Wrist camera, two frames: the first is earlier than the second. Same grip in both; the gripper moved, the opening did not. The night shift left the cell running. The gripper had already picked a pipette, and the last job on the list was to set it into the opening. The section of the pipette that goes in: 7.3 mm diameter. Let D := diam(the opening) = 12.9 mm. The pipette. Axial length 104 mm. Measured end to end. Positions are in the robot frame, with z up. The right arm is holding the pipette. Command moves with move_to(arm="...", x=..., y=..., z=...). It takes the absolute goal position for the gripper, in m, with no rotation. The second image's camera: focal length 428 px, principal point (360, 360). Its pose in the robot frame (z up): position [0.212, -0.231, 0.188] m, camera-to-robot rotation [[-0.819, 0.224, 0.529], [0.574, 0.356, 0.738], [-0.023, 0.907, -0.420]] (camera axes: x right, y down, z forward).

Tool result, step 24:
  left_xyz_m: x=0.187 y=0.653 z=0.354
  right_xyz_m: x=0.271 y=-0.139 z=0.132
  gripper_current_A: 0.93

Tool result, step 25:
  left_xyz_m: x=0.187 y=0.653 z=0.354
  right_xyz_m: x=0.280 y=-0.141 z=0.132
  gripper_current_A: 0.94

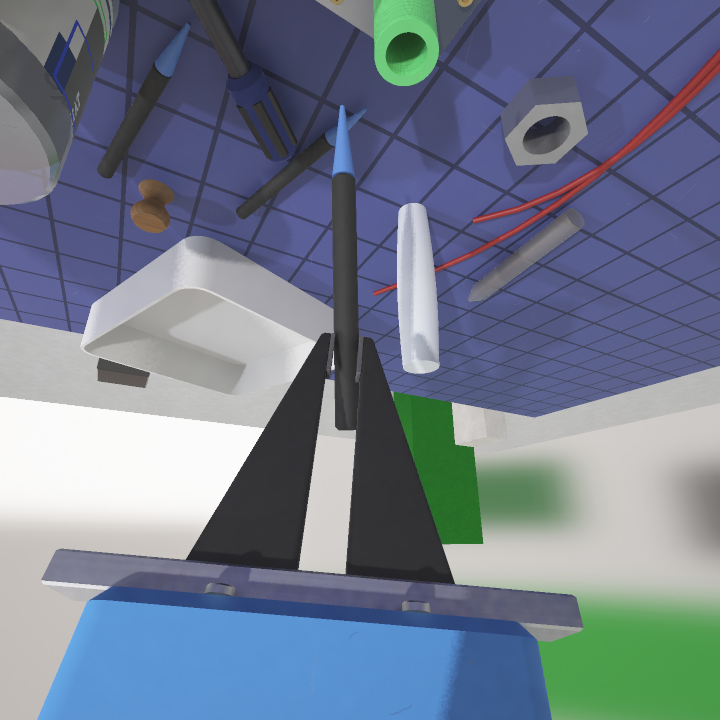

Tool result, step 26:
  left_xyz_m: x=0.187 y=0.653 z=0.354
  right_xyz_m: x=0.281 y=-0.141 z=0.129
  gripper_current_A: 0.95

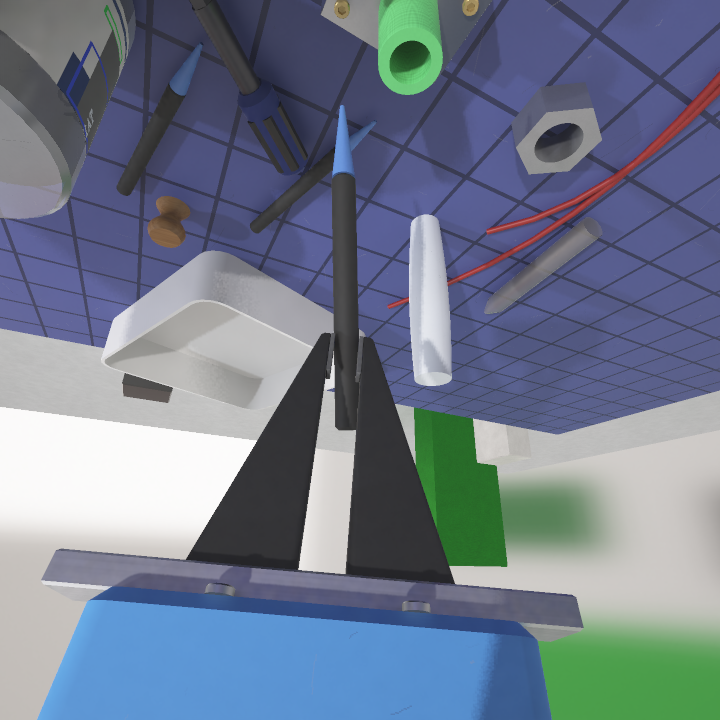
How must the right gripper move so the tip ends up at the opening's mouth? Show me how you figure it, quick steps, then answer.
Now at x=0.281 y=-0.141 z=0.129
Move by x=-0.023 y=0.004 z=-0.006
x: 0.281 - 0.023 = 0.258
y: -0.141 + 0.004 = -0.137
z: 0.129 - 0.006 = 0.123
Answer: move_to(arm="right", x=0.258, y=-0.137, z=0.123)
